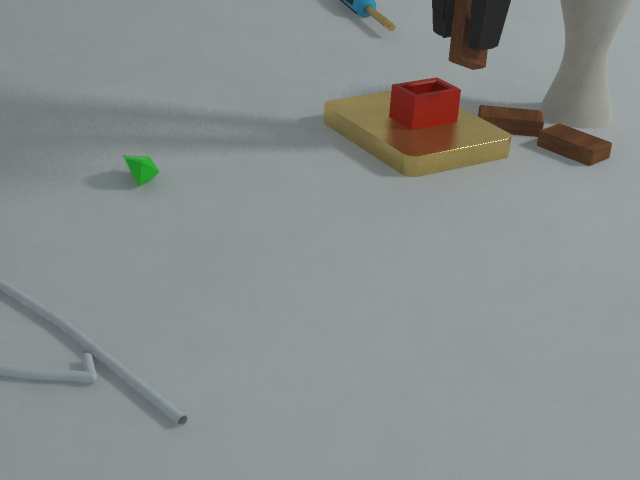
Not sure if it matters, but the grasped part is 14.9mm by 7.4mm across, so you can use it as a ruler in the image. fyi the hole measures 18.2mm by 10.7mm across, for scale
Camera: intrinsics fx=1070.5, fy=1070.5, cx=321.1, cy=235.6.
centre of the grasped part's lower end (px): [467, 65]
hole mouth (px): [426, 86]
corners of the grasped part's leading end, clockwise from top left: [450, 62], [460, 60], [483, 68], [473, 70]
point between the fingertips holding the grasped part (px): [464, 41]
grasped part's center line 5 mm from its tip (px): [468, 53]
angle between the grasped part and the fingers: 33°
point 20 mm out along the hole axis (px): [431, 42]
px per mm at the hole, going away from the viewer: 0.8
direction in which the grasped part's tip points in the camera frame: [-0.12, 0.99, -0.10]

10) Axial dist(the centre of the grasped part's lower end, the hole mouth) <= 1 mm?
no
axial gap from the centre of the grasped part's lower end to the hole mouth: 14 mm
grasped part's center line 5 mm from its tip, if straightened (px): [468, 53]

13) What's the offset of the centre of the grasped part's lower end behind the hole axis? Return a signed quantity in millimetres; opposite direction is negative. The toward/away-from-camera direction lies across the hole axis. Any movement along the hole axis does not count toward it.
-7

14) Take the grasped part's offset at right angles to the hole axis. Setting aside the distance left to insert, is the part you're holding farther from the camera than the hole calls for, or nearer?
Nearer

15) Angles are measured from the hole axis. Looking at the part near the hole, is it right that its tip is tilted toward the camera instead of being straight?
Yes

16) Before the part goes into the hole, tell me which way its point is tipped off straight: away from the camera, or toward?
Toward

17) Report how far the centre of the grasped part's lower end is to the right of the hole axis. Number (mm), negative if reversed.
16
